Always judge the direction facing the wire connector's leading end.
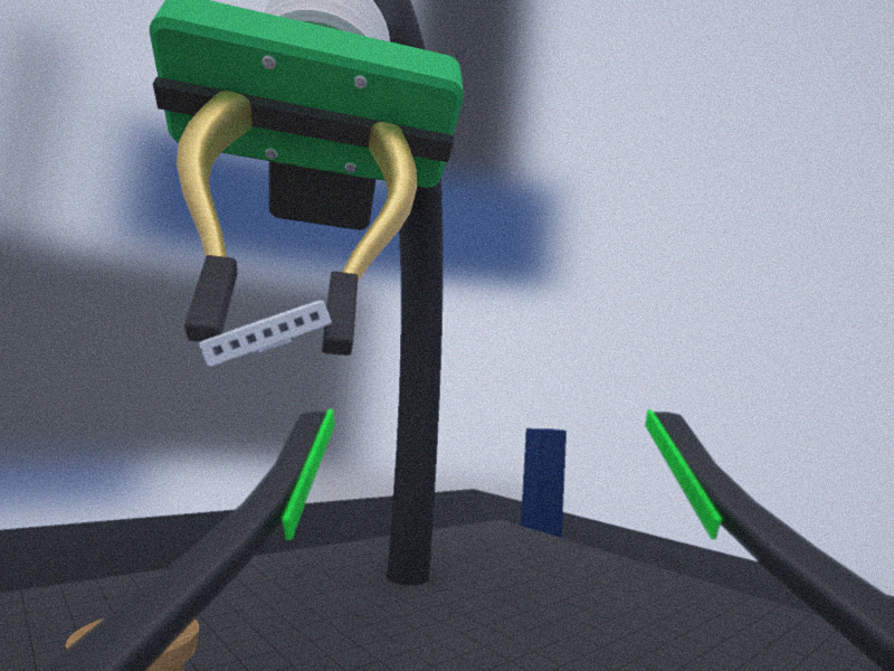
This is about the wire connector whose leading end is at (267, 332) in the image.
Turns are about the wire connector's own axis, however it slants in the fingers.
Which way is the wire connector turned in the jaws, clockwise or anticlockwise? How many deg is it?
anticlockwise, 26 deg
